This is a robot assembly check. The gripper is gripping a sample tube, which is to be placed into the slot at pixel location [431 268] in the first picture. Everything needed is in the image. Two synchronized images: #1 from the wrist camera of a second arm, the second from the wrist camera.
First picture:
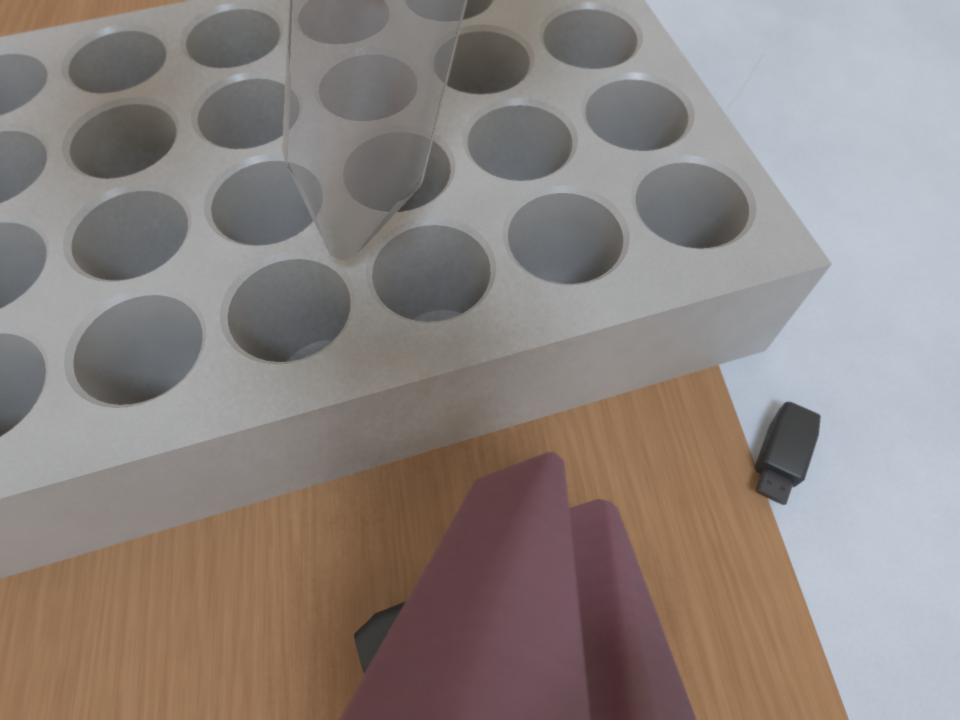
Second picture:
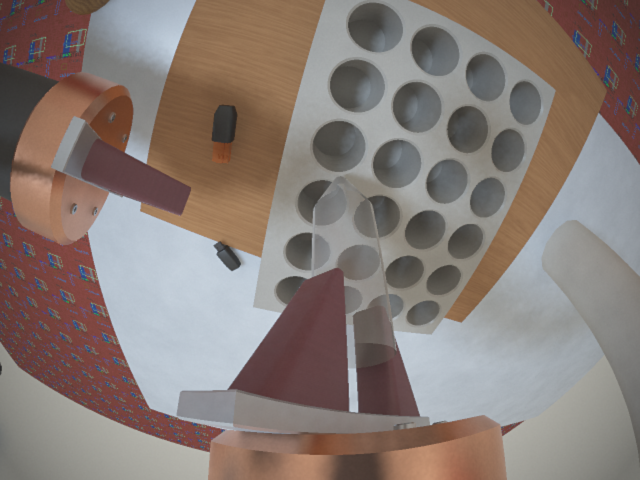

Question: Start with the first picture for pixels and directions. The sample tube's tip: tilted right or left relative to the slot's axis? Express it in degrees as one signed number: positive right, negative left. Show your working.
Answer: Tip at [342, 249]
50 mm back along its center line: [372, 41]
If it were straight, that would be at [283, 59]
The difference has a component of 90.1 px right
At about 5.96 px/mm, that's 90.1 / 5.96 = 15.1 mm
Its tail end leans asin(15.1 / 50) = 18° that way, so its tip points left
Answer: -18
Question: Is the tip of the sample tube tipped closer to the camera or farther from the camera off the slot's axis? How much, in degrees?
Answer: 5° closer
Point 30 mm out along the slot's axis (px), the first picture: [419, 180]
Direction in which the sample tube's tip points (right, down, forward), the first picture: [-0.26, 0.59, 0.76]
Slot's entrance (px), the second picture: [322, 204]
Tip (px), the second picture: [340, 181]
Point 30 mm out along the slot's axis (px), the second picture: [323, 228]
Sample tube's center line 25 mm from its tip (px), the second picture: [343, 213]
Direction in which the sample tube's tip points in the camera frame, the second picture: [0.00, -0.75, 0.66]
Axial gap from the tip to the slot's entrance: 9.6 mm
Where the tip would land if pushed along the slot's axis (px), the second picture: [338, 176]
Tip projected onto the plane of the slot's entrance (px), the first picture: [350, 273]
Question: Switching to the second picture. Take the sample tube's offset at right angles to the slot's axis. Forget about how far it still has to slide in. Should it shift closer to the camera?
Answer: No
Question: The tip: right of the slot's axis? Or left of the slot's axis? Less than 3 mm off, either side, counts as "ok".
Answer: Right
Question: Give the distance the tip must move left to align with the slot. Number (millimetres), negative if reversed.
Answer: 11.9
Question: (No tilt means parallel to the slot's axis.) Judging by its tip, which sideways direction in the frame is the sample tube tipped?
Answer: Right
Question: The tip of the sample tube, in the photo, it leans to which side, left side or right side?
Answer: right
